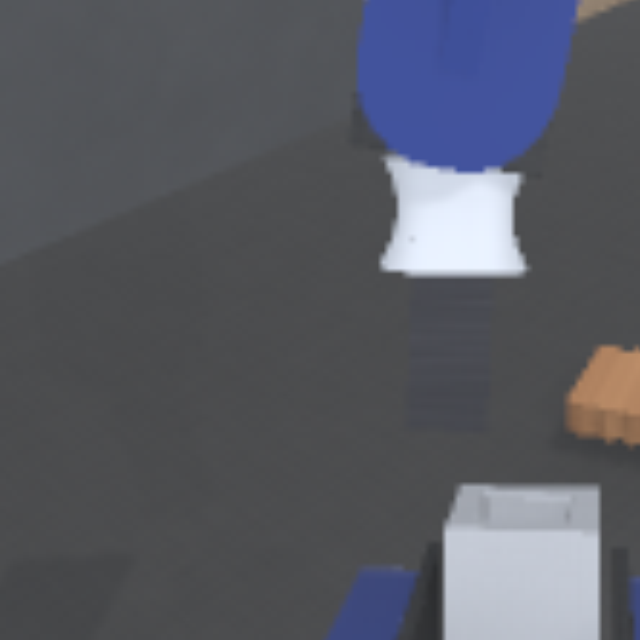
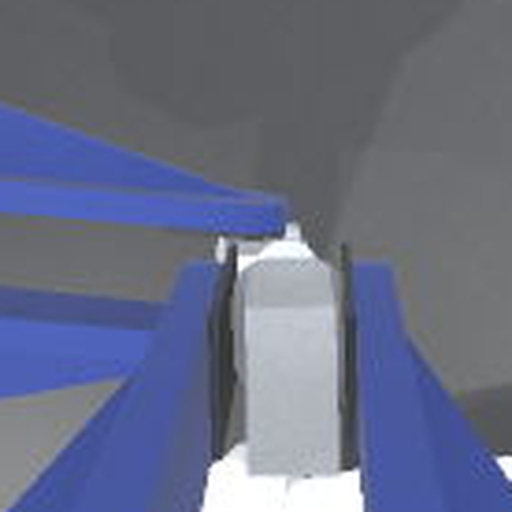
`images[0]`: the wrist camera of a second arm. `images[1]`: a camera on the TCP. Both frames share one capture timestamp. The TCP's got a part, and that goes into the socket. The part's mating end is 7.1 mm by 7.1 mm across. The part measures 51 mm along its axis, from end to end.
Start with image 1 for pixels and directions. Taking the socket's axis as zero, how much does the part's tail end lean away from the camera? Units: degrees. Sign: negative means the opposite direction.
-1.5
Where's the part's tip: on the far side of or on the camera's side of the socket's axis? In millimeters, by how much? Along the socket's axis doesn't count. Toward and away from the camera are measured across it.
far side, 4.8 mm
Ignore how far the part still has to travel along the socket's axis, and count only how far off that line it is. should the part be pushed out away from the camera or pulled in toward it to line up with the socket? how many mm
pulled in toward the camera, 4.8 mm
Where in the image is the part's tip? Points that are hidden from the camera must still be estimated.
(447, 420)
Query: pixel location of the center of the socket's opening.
(525, 507)
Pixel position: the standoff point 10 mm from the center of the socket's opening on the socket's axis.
(526, 390)
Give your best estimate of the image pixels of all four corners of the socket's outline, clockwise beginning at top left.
(486, 493), (570, 495), (568, 521), (478, 519)
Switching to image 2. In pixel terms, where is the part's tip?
(285, 261)
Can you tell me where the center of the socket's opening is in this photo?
(256, 295)
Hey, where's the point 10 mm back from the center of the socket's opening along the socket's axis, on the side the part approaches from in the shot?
(257, 312)
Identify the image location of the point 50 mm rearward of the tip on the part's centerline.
(291, 386)
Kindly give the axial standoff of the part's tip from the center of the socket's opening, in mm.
6.2 mm
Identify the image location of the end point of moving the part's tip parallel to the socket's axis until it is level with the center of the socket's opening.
(284, 252)
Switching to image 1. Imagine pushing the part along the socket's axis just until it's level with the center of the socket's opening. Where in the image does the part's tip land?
(447, 491)
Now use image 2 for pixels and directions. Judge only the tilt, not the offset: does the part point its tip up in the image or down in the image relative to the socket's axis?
up
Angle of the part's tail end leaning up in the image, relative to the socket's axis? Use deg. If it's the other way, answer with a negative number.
-1.5
